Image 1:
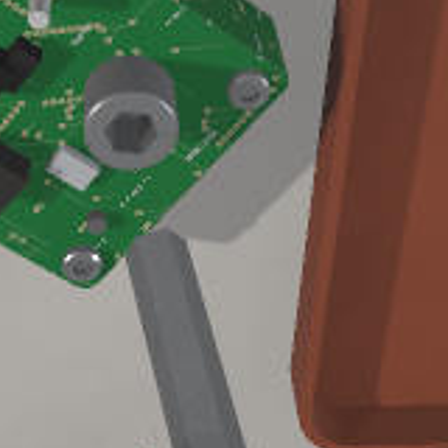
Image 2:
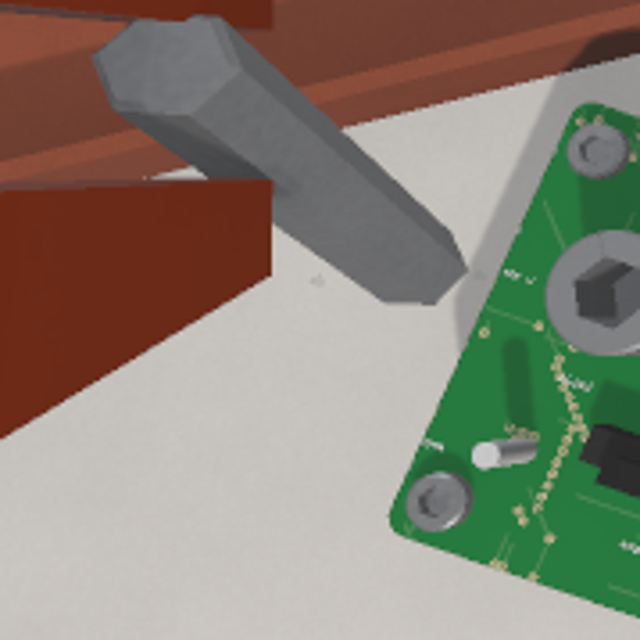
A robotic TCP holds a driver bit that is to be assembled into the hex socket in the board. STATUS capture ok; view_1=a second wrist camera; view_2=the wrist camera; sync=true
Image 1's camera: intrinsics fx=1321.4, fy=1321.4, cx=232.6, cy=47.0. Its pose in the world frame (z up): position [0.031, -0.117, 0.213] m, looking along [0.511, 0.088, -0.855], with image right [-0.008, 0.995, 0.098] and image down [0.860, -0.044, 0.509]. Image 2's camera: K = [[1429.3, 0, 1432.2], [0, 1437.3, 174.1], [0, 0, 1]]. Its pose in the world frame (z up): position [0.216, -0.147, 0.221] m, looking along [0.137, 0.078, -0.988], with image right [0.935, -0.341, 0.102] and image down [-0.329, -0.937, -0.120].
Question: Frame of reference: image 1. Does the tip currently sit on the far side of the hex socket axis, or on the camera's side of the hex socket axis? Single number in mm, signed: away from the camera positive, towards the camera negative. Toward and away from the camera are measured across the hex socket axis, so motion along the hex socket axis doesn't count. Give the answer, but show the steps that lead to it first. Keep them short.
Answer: Image 1: tip at [155, 245], hex socket at [131, 133]
Image 2: tip at [420, 268], hex socket at [609, 292]
Let g be the gap along the axis, d the offset away from image 1's camera, and s the offset to the right in image 1
s ≈ 2.3 mm
In image 1 it looks 14.9 mm out along the axis: 0.56 g + 0.83 d - 0.01 s = 14.9
In image 2 it looks 15.7 mm out along the axis: 0.41 g - 0.82 d + 0.4 s = 15.7
Solving: g = 30.6 mm, d = -2.7 mm
Answer: -2.7
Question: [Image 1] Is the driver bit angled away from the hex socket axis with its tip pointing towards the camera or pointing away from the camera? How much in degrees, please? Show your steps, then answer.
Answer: If it were straight, the driver bit would be seen about 39° from end-on
It's seen about 55° from end-on
Its back end leans 55 - 39 = 16° away from the camera, so its tip points towards the camera
Answer: Towards, 16°
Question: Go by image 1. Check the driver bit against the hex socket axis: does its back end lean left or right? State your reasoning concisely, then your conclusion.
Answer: Tip at [155, 245]
20 mm back along its center line: [190, 377]
If it were straight, that would be at [163, 353]
The difference has a component of 26.0 px right
At about 8.38 px/mm, that's 26.0 / 8.38 = 3.1 mm
Its back end leans asin(3.1 / 20) = 9° that way, so its tip points left
Answer: Right
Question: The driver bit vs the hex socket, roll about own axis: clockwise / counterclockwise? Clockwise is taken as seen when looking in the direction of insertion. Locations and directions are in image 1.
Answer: Counterclockwise
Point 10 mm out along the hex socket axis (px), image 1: [133, 172]
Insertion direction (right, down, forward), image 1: [-0.10, -0.51, 0.86]
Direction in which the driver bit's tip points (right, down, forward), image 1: [-0.25, -0.70, 0.67]
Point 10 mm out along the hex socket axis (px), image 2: [566, 289]
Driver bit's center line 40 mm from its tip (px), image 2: [214, 100]
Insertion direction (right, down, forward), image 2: [-0.10, 0.12, 0.99]
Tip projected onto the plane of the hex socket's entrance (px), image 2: [578, 283]
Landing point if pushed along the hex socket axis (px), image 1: [145, 116]
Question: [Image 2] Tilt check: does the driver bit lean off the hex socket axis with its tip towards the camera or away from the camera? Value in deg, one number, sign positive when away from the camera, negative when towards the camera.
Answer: +10
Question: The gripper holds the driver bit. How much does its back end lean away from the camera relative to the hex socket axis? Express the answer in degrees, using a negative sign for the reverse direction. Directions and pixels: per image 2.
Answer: -10
